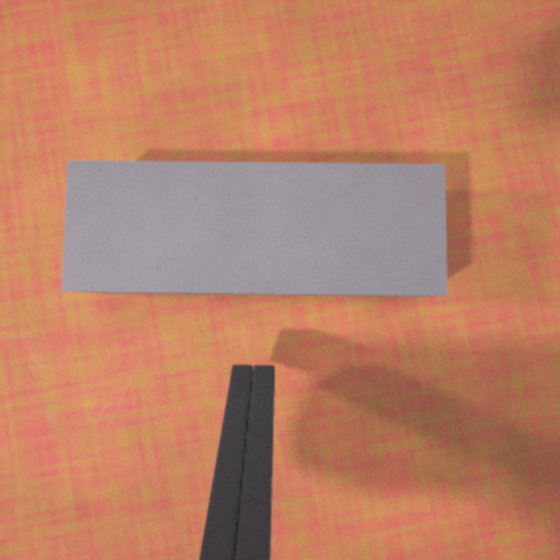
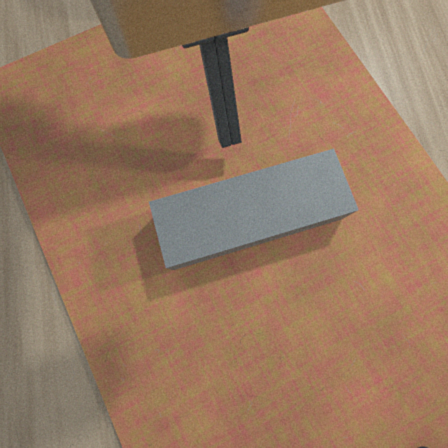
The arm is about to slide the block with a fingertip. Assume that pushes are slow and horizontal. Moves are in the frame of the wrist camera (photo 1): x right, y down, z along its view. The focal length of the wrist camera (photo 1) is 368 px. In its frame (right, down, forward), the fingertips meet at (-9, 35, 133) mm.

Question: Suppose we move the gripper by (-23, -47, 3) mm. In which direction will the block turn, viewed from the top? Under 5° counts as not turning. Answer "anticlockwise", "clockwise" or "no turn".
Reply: clockwise

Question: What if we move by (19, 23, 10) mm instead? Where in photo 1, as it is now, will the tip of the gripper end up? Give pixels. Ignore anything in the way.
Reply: (304, 428)

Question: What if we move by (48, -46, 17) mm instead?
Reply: (373, 251)
